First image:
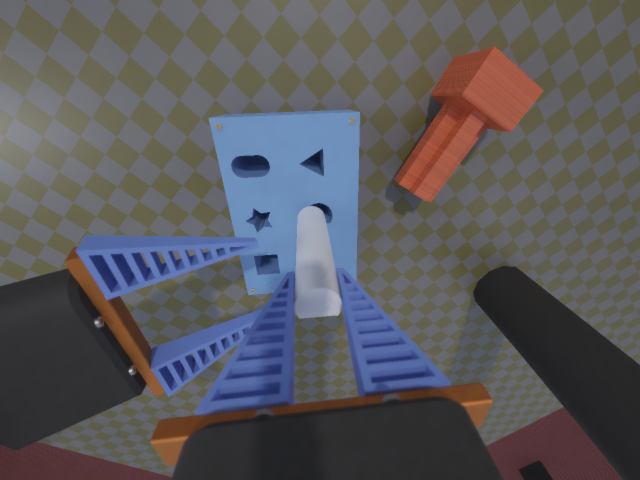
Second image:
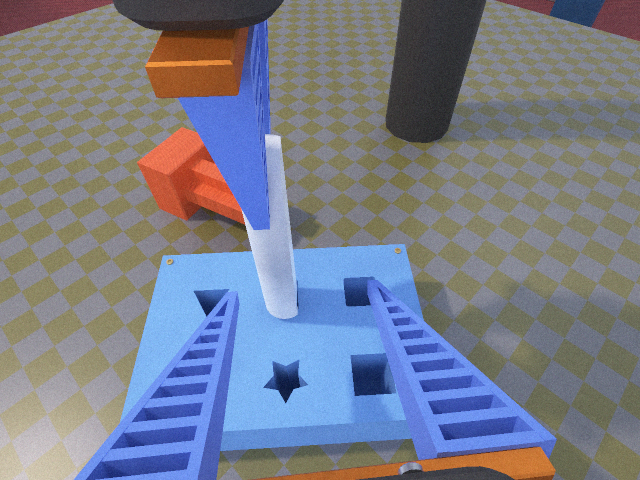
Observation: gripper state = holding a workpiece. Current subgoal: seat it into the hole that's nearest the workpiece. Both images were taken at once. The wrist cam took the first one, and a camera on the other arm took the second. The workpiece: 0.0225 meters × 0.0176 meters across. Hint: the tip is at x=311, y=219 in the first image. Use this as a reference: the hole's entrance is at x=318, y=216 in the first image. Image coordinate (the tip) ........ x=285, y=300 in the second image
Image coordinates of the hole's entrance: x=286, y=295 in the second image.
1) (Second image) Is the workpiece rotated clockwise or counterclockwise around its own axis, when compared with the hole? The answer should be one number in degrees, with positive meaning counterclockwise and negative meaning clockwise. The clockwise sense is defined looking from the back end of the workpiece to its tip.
0.0
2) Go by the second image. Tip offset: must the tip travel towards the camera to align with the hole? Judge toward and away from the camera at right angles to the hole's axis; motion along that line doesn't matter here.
no
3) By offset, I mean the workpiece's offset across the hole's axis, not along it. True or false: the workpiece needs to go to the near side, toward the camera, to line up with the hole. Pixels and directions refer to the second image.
False
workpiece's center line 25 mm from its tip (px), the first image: x=312, y=233
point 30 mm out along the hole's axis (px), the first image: x=320, y=232
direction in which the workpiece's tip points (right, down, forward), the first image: [-0.09, -0.47, 0.88]
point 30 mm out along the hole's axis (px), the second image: x=281, y=265
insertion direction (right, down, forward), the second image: [0.00, 0.63, 0.78]
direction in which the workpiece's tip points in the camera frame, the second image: [0.01, 0.62, 0.78]
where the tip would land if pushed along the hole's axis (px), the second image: x=286, y=304
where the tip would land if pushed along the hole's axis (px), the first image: x=311, y=217
